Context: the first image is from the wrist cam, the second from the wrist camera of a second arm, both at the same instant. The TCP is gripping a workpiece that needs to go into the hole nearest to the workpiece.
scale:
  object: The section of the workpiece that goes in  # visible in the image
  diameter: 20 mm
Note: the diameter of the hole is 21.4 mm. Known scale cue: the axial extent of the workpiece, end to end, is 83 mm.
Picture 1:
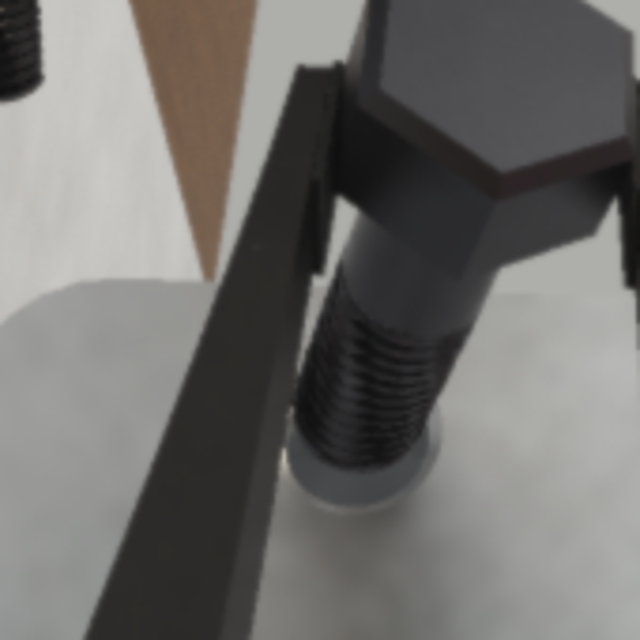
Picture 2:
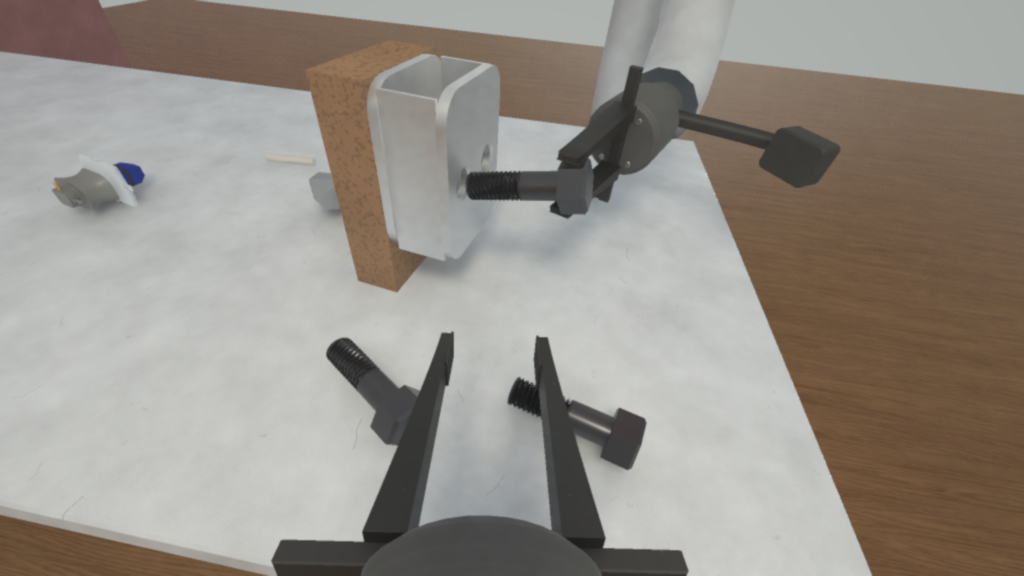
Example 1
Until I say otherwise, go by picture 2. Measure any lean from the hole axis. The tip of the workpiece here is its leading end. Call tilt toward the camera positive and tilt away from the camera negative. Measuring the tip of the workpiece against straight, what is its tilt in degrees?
-6°
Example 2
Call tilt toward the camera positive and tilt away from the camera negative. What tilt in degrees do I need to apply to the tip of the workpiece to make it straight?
+6°
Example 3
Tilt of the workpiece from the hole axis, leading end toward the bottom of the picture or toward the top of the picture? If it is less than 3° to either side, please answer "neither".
Down
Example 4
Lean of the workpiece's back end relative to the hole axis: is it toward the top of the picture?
Yes
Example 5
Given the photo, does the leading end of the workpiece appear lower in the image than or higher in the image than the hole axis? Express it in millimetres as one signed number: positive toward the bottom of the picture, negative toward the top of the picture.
-0.1
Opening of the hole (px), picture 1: (356, 431)
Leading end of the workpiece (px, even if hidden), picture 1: (356, 411)
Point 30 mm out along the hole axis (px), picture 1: (351, 318)
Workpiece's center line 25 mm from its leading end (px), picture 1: (394, 323)
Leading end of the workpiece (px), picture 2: (471, 185)
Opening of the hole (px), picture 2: (464, 184)
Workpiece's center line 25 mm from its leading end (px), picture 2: (504, 185)
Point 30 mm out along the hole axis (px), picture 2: (503, 193)
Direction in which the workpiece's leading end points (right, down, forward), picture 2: [-0.94, -0.08, 0.33]
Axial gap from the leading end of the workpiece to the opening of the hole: 5.5 mm
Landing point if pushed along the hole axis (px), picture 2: (463, 184)
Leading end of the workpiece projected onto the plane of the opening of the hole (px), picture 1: (357, 430)
